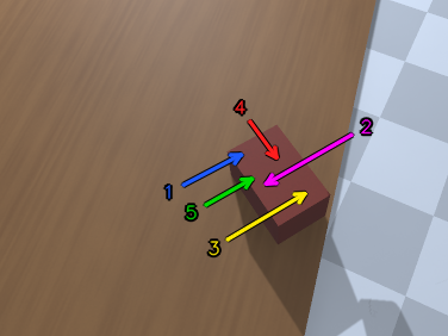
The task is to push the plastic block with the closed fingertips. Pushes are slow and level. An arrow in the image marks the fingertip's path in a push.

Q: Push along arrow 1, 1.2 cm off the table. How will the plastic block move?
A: It slides, and turns clockwise by about 20° (seen from above).
